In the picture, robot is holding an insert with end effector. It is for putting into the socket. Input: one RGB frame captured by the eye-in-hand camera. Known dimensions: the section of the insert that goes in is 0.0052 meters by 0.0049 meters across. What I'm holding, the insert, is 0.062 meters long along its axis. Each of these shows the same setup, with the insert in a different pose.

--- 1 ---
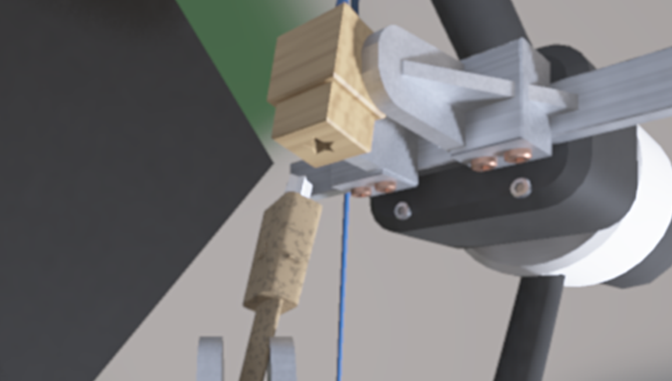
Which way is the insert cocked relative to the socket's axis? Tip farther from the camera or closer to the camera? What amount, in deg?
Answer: 10° farther
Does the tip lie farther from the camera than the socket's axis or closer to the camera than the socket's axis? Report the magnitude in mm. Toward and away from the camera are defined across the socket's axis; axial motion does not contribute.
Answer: 1 mm closer
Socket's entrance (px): (320, 146)
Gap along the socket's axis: 9 mm

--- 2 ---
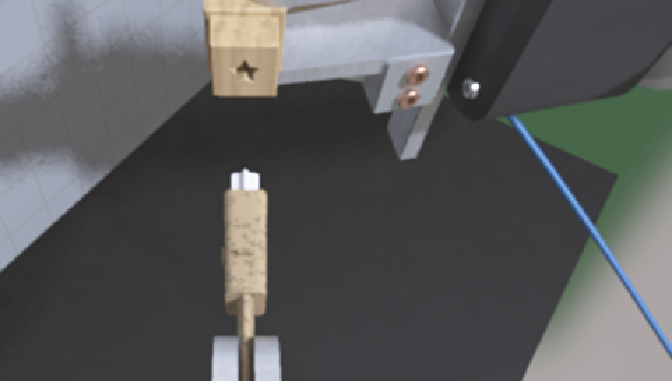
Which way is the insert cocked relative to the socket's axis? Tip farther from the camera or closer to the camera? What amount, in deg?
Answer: 0°
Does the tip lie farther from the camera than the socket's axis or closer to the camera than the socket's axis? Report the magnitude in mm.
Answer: 0 mm
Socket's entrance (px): (244, 72)
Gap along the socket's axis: 27 mm

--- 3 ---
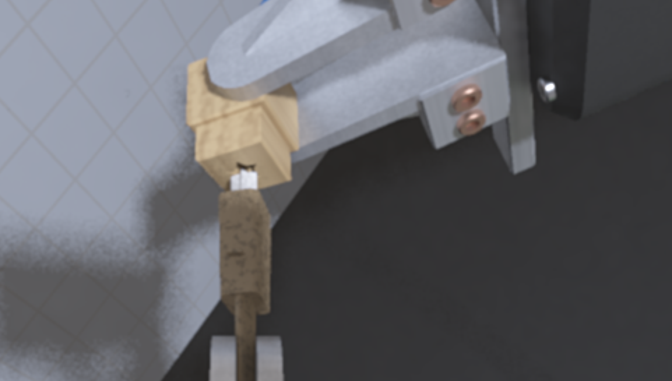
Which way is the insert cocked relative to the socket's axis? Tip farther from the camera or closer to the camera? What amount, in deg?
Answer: 0°
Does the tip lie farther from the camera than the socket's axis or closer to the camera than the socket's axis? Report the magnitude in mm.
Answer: 0 mm
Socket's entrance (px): (244, 171)
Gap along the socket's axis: 1 mm

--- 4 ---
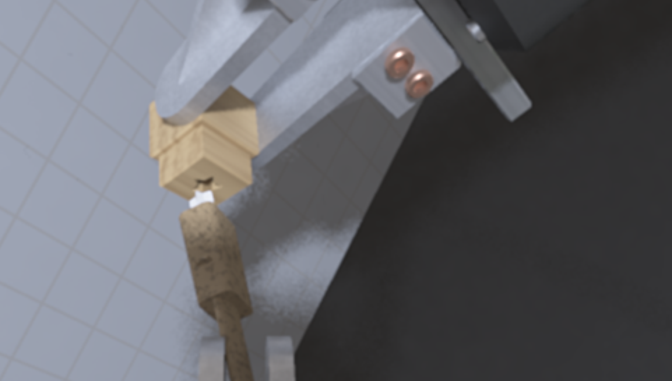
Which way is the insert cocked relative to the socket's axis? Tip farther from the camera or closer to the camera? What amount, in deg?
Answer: 7° farther
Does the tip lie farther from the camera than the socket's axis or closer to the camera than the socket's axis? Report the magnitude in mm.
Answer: 4 mm closer
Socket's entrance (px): (206, 185)
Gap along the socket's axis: 6 mm

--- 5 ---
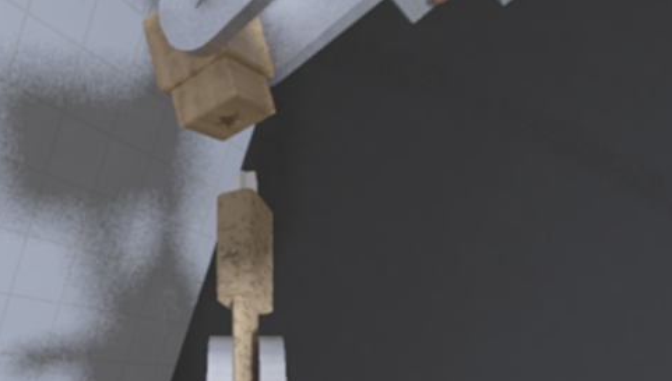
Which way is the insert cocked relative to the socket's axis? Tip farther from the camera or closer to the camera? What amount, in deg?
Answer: 16° farther
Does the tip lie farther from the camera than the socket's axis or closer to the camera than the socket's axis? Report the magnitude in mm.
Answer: 1 mm closer
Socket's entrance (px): (229, 120)
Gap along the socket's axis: 13 mm

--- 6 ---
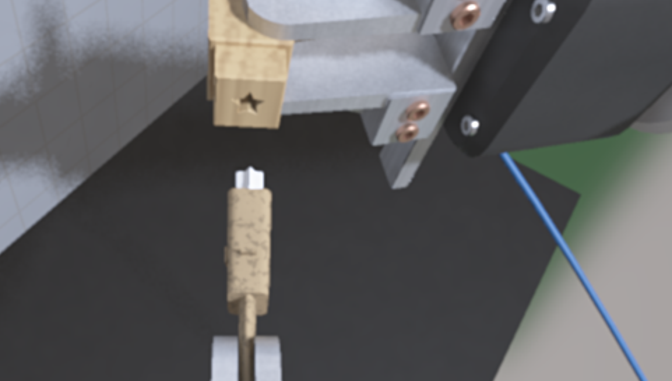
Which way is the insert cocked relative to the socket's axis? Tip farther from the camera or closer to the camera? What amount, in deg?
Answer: 1° closer
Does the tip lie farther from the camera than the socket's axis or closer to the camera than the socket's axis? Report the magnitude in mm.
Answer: 0 mm
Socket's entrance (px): (248, 104)
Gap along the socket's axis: 18 mm

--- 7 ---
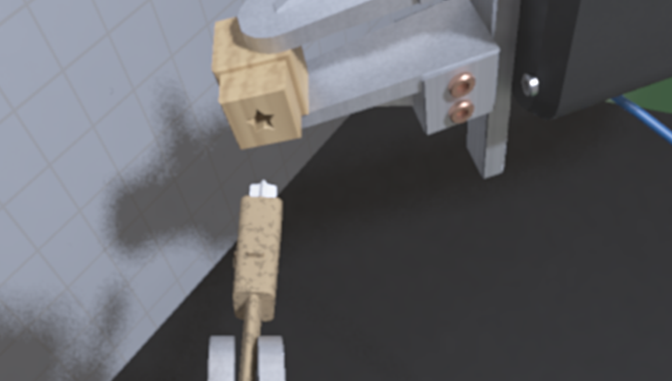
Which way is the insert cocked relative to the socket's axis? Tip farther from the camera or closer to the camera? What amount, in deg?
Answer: 0°
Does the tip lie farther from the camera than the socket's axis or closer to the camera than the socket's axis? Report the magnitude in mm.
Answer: 2 mm farther
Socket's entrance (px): (261, 121)
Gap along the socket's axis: 17 mm

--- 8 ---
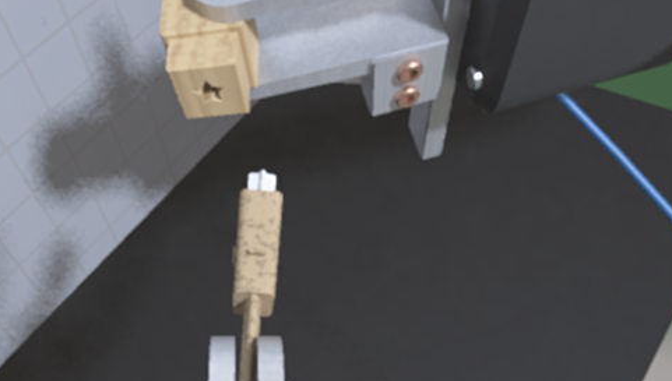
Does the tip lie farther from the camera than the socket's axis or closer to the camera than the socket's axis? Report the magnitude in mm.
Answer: 1 mm farther
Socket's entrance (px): (209, 93)
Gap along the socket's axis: 19 mm
